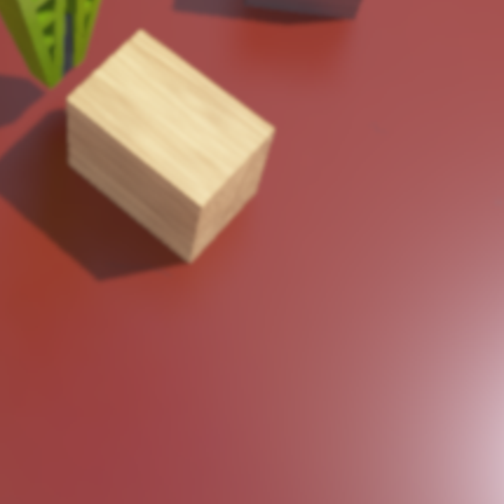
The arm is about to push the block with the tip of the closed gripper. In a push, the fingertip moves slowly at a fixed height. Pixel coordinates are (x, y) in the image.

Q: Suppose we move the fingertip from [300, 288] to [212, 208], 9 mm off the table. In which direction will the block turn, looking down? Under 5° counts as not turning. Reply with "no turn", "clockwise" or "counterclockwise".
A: no turn
